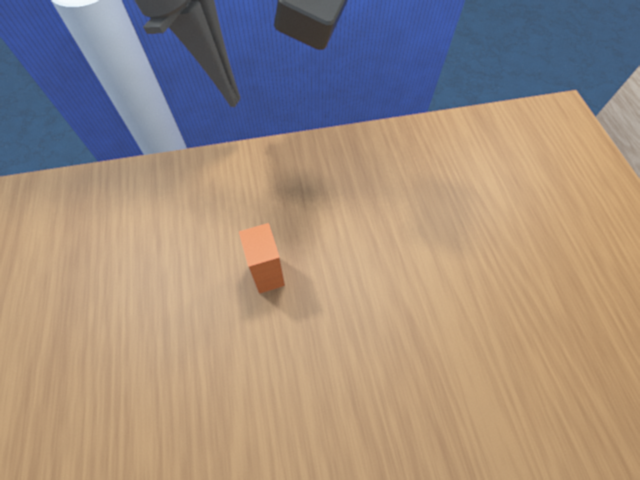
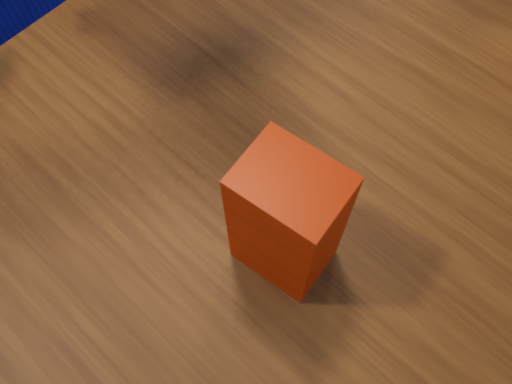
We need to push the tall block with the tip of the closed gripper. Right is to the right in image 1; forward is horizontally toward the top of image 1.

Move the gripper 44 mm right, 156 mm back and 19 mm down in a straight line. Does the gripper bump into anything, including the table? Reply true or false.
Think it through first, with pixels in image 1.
Path of the gripper's tip: (235, 102) to (271, 245)
Height above the table: 58 mm to 39 mm
After 149 mm, a finger hits the tall block at (266, 237).
Answer: true
